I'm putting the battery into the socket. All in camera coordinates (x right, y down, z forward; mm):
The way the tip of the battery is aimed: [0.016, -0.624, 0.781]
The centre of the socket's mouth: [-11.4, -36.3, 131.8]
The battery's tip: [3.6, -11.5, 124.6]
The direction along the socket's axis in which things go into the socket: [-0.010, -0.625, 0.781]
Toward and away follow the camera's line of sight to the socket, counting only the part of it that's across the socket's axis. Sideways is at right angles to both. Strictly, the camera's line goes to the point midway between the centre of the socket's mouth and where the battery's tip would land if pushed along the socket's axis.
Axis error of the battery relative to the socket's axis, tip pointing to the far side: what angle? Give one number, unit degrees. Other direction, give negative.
0.0

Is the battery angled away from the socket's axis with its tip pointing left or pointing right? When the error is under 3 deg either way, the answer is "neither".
neither

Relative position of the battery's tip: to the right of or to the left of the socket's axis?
right

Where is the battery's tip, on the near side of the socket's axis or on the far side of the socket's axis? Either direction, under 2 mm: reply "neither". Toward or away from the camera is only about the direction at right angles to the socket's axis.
far side
